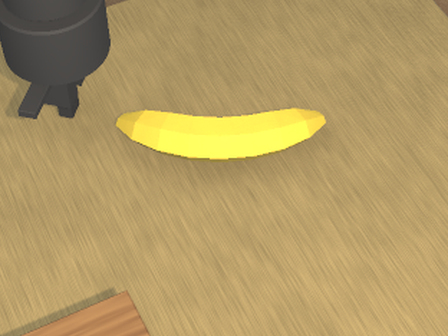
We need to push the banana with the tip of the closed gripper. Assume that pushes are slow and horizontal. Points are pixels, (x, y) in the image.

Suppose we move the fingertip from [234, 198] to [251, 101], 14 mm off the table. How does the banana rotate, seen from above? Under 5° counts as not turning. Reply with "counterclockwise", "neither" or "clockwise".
counterclockwise
